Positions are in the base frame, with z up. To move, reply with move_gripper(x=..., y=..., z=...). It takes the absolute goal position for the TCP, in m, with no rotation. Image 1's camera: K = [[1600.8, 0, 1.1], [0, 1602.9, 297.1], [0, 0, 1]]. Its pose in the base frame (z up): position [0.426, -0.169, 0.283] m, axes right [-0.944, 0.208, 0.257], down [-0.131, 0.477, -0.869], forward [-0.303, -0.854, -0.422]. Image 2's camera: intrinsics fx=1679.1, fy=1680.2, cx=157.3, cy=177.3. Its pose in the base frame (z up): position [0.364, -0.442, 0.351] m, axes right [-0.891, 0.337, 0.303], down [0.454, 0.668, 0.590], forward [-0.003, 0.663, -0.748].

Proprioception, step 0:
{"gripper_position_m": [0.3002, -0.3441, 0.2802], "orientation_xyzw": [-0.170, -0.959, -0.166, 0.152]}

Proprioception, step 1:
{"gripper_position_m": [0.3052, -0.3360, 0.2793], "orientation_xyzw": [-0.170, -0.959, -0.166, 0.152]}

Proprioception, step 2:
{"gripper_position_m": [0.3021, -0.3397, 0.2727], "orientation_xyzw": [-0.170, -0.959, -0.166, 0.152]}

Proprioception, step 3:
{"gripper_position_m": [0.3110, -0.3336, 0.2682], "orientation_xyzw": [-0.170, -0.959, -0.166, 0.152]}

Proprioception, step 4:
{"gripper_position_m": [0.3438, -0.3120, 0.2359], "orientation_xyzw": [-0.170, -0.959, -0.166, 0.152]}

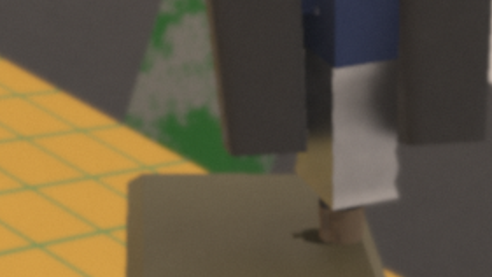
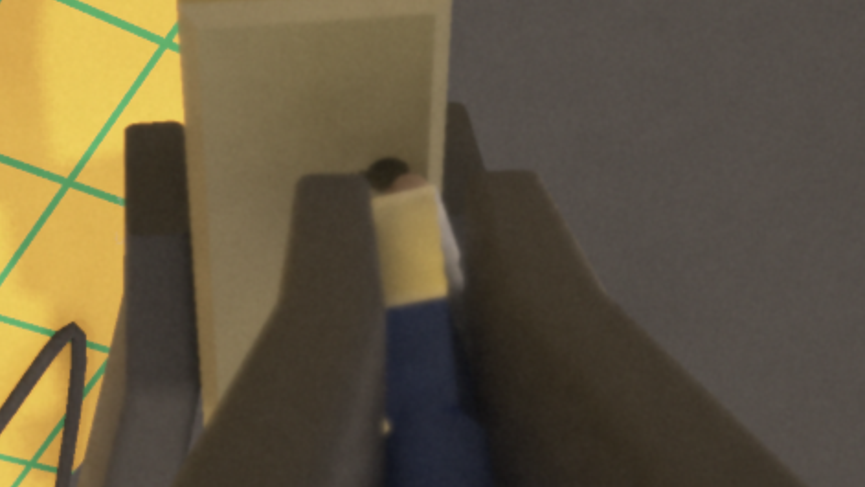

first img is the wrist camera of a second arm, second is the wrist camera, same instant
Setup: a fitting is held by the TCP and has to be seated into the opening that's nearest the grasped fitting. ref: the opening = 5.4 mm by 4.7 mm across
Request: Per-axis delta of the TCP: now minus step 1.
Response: [0.0386, 0.0240, -0.0434]
